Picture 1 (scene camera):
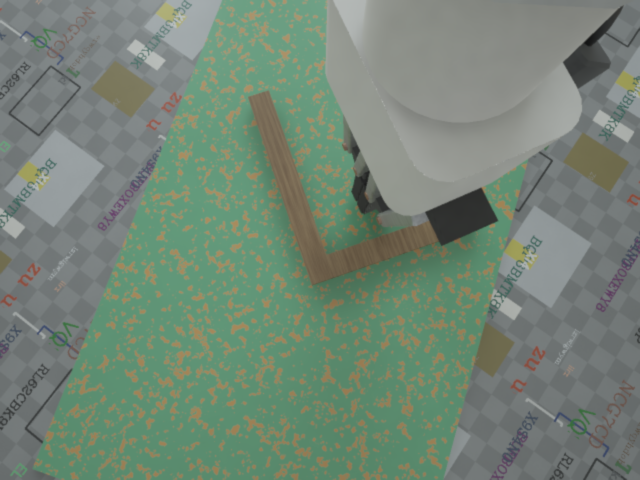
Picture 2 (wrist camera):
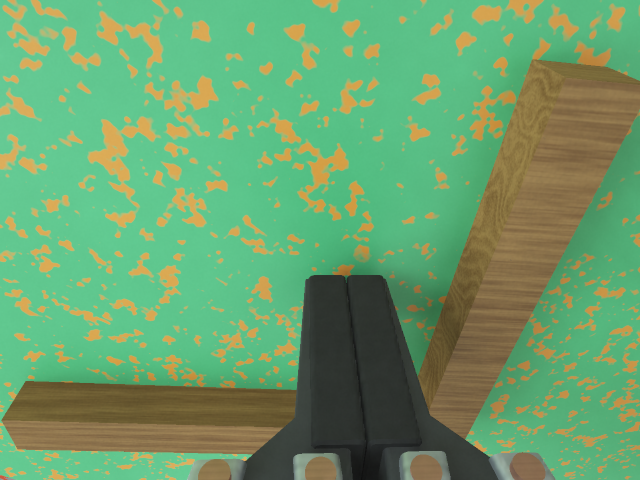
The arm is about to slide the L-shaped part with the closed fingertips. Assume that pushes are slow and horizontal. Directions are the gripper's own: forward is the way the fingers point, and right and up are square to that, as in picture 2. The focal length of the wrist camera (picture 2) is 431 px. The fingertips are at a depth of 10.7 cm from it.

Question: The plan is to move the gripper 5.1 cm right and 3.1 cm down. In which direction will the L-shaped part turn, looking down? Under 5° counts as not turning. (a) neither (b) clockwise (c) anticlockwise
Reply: b

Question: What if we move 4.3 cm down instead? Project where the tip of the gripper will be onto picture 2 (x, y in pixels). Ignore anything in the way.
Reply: [337, 410]
